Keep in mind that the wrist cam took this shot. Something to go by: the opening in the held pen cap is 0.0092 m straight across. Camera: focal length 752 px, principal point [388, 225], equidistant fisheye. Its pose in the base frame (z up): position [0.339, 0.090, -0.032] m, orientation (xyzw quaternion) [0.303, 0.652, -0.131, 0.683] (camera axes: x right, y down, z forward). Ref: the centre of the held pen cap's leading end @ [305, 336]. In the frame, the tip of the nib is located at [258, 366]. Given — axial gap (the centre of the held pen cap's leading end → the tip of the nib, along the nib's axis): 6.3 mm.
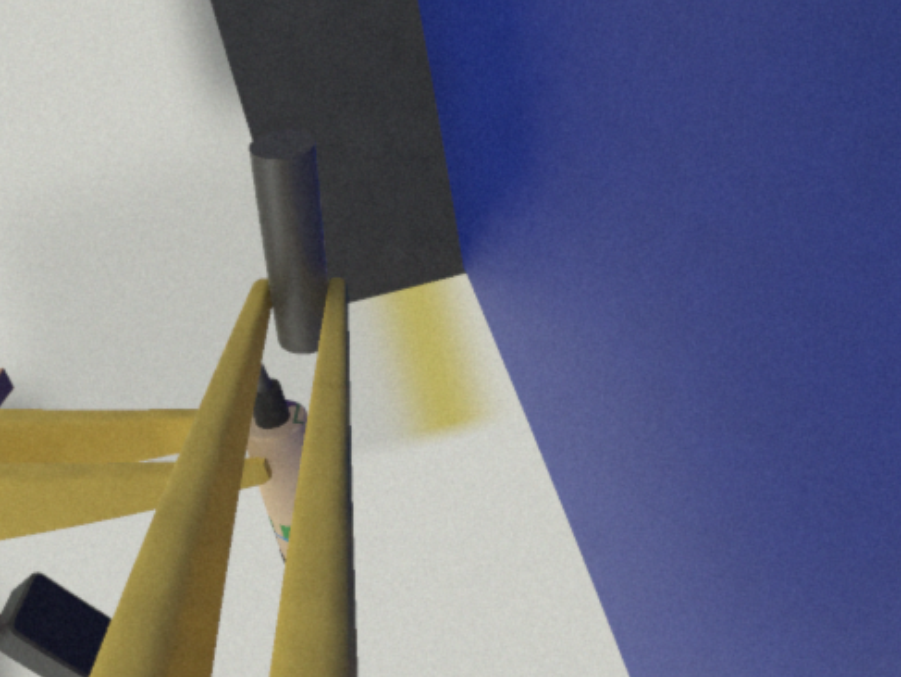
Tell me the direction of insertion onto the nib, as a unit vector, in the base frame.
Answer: [0.85, 0.53, 0.07]
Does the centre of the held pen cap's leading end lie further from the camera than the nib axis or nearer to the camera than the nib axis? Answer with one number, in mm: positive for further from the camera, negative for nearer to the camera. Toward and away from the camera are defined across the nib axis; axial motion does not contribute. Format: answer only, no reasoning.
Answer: -3
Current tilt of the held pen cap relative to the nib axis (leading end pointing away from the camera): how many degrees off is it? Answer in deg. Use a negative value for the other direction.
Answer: 11
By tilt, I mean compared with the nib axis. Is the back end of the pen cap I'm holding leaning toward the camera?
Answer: Yes.
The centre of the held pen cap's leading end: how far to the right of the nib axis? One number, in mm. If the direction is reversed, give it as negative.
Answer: 12
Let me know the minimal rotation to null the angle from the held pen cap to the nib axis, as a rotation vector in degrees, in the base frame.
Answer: [-3, 4, 11]
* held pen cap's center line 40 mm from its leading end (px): [285, 173]
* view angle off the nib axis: 59°
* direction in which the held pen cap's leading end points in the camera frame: [0.03, 0.84, 0.54]
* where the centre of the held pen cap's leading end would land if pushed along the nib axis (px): [311, 360]
